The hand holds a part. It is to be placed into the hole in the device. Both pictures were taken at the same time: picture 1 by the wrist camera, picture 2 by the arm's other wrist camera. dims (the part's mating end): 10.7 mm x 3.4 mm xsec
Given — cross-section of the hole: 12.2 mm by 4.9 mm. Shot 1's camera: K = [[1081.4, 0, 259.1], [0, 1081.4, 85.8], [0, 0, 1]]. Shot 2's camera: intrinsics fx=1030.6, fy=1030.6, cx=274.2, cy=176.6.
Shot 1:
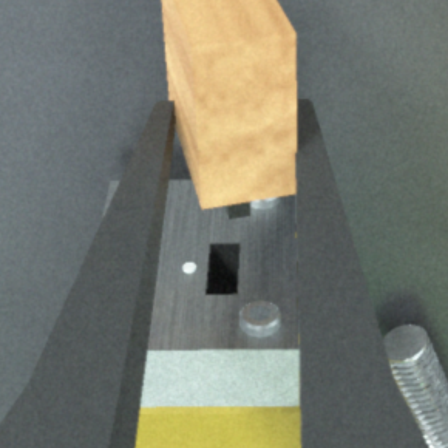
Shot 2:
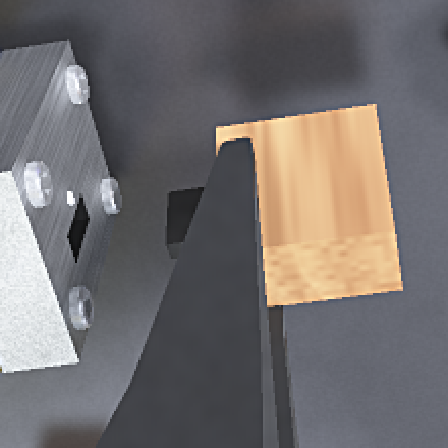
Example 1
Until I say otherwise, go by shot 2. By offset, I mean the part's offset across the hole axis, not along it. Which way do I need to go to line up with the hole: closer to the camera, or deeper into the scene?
Closer to the camera.
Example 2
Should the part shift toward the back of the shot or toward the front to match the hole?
Toward the front
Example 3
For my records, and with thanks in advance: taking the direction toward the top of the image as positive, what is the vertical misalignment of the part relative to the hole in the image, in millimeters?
-1.6 mm
